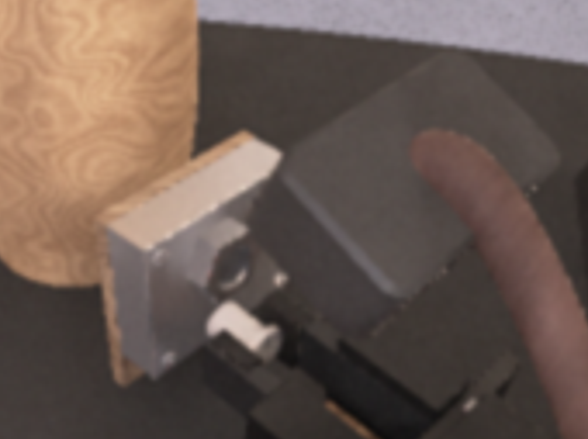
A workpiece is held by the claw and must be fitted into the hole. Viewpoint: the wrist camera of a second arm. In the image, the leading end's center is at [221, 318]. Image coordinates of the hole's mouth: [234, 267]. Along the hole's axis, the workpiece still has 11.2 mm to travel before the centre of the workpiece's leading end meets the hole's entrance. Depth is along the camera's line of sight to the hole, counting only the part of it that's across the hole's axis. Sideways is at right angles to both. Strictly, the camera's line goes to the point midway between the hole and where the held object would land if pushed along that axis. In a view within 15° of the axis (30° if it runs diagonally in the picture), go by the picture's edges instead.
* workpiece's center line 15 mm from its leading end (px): [258, 348]
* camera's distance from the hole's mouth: 30.4 cm
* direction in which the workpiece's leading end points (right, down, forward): [-0.72, -0.53, 0.44]
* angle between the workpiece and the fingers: 0.0 deg
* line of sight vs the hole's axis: 58.1 deg
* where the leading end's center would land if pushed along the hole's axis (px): [194, 300]
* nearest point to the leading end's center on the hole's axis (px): [261, 284]
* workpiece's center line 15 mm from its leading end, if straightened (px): [258, 343]
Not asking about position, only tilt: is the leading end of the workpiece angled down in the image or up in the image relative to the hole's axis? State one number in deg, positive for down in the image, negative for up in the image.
-4.4
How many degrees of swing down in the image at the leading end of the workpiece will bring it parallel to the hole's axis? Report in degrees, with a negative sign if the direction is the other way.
4.4
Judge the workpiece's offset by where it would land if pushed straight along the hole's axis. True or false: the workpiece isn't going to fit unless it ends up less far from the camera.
False
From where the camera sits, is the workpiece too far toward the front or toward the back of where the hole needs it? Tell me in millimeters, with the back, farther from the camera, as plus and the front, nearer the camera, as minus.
-8.6 mm
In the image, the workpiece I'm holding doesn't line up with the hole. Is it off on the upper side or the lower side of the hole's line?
lower
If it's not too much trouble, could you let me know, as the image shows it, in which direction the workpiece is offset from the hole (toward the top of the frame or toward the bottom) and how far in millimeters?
Toward the bottom of the frame, 15.2 mm
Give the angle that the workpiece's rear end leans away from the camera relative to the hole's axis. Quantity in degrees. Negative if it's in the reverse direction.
6.4
